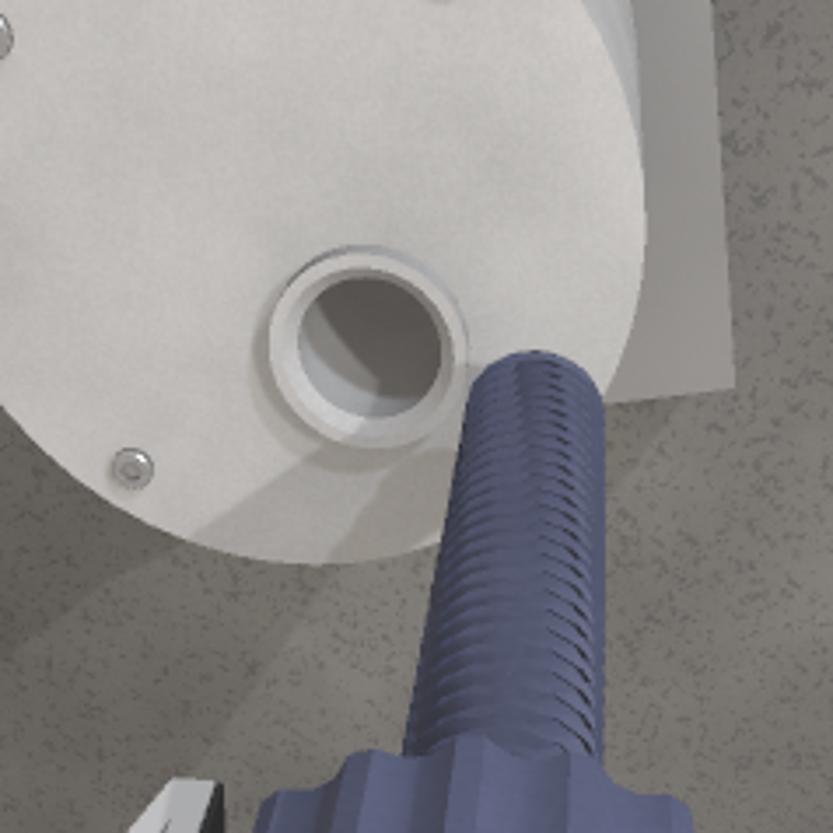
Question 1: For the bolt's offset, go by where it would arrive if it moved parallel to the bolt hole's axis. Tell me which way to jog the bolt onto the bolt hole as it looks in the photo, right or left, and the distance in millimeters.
Left, 24 millimeters
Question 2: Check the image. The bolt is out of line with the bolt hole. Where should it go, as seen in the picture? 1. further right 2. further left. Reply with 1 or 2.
2
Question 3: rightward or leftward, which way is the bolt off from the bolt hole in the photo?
rightward
